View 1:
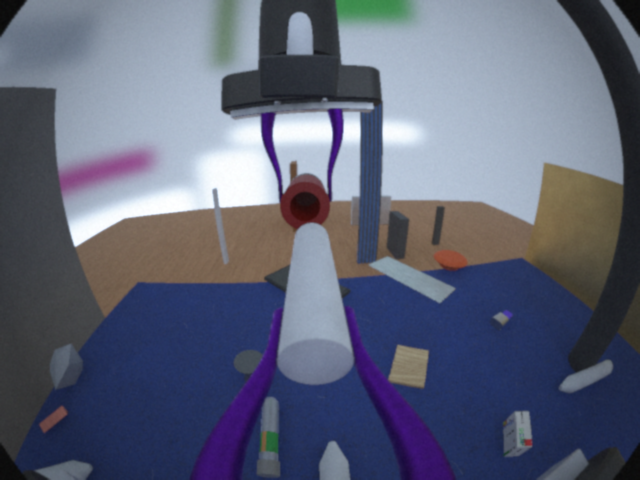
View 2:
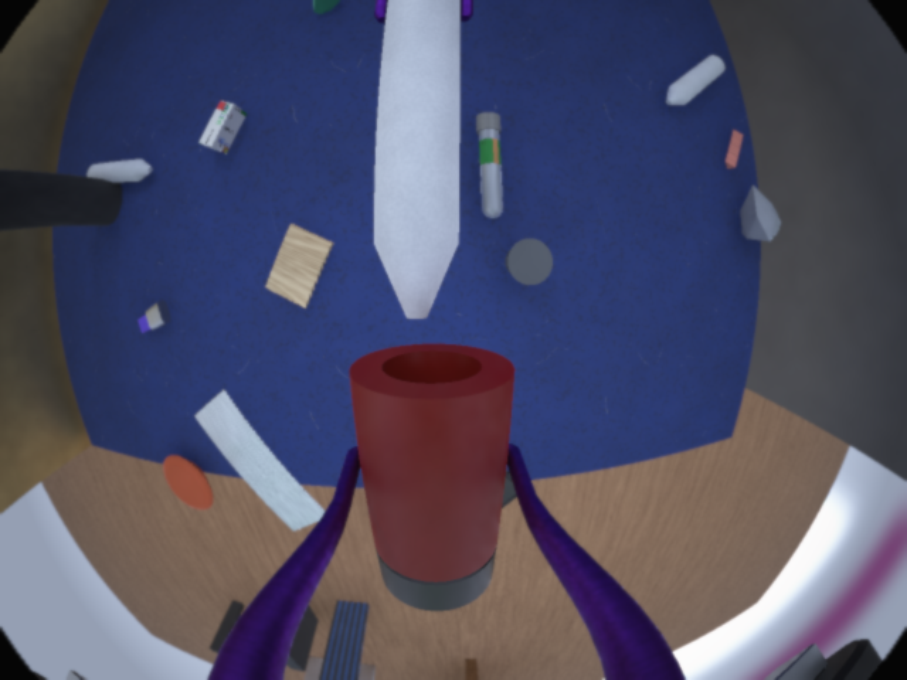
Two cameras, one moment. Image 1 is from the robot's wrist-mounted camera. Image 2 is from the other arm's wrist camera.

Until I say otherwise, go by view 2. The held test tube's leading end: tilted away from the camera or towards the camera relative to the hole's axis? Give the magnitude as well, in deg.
0°
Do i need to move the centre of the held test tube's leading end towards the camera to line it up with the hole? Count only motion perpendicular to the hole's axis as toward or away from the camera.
Yes
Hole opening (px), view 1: (305, 206)
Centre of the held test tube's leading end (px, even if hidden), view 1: (311, 229)
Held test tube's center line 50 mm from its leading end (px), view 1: (312, 264)
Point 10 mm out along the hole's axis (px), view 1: (304, 210)
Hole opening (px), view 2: (431, 364)
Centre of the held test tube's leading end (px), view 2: (416, 317)
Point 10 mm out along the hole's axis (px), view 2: (431, 317)
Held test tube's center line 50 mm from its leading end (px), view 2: (418, 116)
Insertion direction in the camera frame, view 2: [-0.01, 0.97, 0.25]
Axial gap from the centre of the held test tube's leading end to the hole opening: 7.6 mm
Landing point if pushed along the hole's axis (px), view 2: (417, 347)
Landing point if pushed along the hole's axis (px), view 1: (311, 225)
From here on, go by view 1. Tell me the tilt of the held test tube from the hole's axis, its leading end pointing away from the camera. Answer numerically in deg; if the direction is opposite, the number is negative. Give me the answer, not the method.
0
